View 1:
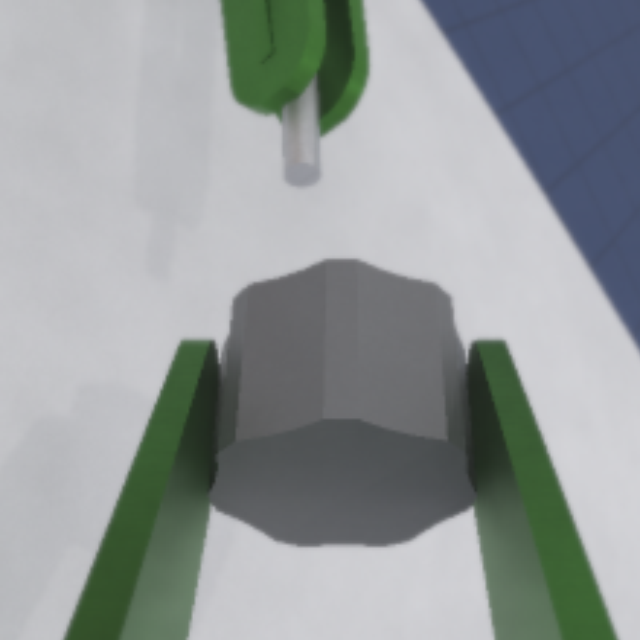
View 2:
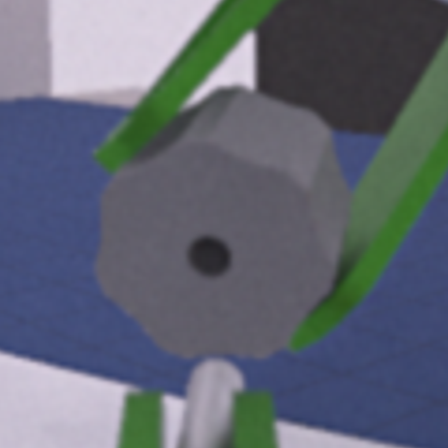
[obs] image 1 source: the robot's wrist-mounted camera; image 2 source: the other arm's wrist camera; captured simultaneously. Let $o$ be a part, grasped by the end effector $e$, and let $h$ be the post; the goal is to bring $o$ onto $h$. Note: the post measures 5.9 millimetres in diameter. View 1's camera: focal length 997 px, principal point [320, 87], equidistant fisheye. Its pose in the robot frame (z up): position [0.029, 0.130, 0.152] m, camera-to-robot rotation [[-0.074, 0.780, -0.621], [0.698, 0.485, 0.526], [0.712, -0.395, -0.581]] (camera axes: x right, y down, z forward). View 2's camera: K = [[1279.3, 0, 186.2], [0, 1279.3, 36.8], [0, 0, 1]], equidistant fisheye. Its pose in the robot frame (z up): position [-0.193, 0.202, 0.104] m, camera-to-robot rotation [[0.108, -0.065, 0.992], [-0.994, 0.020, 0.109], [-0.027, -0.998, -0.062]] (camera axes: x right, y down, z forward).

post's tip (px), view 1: [302, 175]
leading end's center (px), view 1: [343, 338]
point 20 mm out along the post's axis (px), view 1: [304, 284]
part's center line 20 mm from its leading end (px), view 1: [342, 465]
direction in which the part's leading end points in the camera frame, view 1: [0.02, -0.62, 0.79]
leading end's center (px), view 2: [209, 256]
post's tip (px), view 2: [216, 383]
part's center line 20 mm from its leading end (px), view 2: [238, 199]
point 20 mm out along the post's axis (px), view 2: [229, 310]
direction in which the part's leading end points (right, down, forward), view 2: [-0.23, 0.27, -0.94]
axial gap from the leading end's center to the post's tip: 29 mm
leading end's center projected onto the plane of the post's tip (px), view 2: [187, 352]
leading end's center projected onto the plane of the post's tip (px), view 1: [334, 173]
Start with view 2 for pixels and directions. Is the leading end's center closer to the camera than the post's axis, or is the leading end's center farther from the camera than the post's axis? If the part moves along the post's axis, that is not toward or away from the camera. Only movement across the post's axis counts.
closer
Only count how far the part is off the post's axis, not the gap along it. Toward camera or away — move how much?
3 mm away from the camera.
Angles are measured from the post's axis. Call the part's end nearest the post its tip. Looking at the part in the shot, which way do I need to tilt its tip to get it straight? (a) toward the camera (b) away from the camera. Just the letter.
a
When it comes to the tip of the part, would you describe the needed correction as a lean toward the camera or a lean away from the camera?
Toward
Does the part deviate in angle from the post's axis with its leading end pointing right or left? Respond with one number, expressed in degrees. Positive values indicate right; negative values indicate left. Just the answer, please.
-6
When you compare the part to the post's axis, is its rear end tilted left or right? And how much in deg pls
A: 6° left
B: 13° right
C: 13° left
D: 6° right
D
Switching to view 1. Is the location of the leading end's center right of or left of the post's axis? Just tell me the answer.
right
